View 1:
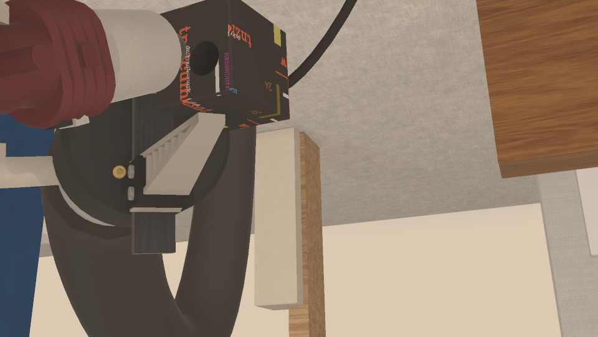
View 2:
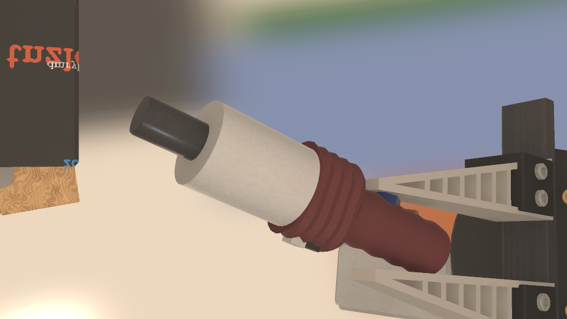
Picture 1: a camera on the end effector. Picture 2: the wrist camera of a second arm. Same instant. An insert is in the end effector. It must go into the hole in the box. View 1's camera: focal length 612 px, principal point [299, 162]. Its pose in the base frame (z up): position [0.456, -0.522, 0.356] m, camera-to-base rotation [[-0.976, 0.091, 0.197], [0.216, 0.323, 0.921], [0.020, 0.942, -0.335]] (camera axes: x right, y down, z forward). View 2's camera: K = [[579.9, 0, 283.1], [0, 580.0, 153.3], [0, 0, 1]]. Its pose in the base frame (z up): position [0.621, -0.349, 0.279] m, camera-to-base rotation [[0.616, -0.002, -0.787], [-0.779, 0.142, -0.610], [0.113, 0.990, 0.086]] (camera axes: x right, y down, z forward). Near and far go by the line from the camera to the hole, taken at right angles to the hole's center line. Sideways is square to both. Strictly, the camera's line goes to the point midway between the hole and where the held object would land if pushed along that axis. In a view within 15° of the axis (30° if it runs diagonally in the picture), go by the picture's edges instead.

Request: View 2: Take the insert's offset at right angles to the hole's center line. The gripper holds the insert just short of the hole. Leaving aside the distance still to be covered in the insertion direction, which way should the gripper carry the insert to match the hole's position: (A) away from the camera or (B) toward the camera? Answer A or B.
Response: A
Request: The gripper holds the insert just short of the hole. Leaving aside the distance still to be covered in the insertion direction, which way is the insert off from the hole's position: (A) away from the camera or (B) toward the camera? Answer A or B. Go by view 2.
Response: B
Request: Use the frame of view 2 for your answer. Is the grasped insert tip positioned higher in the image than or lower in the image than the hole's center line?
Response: lower
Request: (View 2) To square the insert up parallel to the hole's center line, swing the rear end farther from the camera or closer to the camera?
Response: closer
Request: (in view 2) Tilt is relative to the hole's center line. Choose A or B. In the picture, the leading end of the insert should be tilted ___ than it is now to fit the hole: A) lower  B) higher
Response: A
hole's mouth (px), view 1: [203, 58]
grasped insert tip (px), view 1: [172, 48]
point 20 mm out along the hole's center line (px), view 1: [154, 32]
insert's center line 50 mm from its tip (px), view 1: [33, 64]
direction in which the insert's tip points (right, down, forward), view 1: [0.29, -0.23, 0.93]
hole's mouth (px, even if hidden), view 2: [72, 106]
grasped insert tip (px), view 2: [139, 114]
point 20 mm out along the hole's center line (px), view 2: [177, 109]
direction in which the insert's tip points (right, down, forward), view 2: [-0.79, -0.39, -0.47]
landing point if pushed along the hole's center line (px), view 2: [72, 112]
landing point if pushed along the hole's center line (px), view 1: [200, 63]
